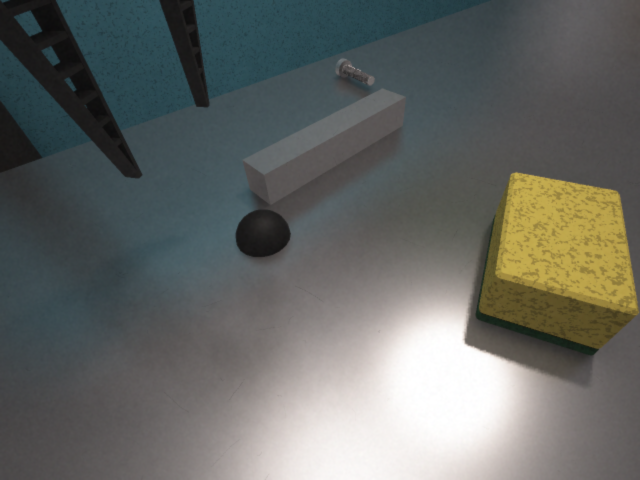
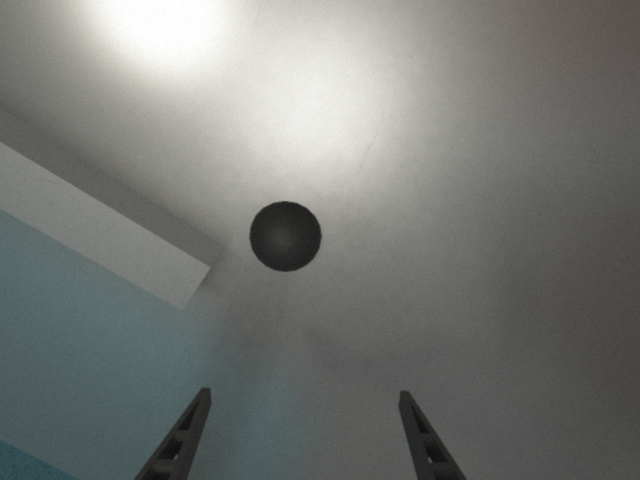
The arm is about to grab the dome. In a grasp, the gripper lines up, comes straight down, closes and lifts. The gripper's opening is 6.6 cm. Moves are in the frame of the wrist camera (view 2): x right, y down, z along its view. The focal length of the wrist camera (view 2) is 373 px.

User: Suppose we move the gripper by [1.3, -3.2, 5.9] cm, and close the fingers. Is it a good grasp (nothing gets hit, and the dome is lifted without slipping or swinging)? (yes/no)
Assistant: no

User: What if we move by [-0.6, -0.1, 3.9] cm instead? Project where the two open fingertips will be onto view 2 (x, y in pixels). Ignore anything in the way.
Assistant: [223, 357] and [368, 360]

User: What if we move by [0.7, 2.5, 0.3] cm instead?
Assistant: [233, 463] and [417, 466]

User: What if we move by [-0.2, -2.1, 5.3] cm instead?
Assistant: [237, 308] and [372, 311]

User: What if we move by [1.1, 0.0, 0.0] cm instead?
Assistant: [242, 395] and [430, 398]

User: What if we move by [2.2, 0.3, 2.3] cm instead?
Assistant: [280, 381] and [440, 384]

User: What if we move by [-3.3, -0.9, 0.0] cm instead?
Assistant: [116, 369] and [306, 372]

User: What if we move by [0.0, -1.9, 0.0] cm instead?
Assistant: [211, 342] and [399, 346]

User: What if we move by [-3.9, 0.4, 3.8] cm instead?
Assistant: [149, 370] and [296, 372]
